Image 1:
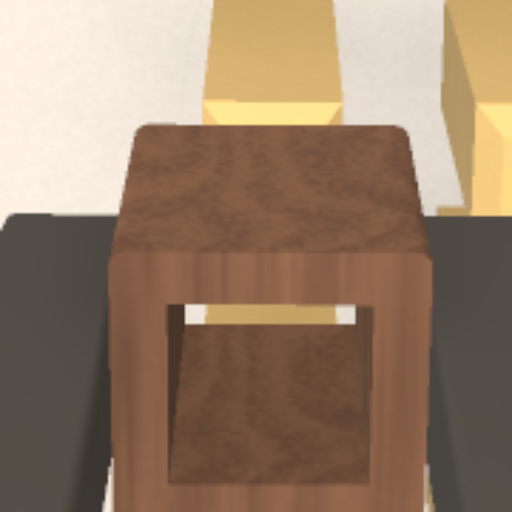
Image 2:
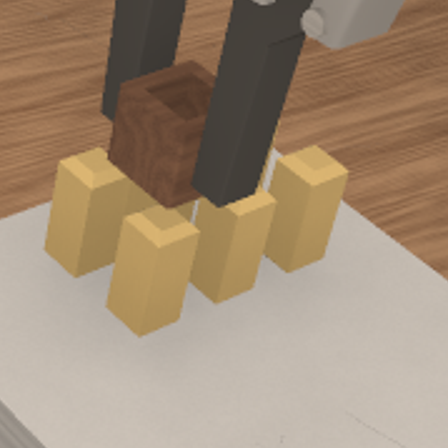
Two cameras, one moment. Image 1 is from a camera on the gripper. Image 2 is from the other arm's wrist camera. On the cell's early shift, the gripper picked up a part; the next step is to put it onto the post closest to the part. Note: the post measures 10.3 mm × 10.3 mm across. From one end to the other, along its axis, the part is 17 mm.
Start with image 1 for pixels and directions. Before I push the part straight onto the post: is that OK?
Yes. It's lined up and straight, so slide it straight on.
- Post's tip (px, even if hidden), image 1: (272, 178)
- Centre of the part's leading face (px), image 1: (271, 247)
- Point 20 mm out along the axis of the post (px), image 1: (270, 329)
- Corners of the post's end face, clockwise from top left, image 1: (227, 136), (317, 137), (316, 219), (227, 218)
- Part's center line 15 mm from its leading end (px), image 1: (269, 378)
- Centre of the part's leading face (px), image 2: (172, 171)
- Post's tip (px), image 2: (163, 216)
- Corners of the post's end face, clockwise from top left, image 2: (139, 212), (165, 202), (188, 220), (161, 231)
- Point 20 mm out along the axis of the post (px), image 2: (182, 129)
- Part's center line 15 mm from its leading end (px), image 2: (186, 104)
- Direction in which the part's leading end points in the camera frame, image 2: [-0.09, 0.78, 0.62]
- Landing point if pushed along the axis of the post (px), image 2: (162, 217)
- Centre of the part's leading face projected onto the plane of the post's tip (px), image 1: (271, 172)
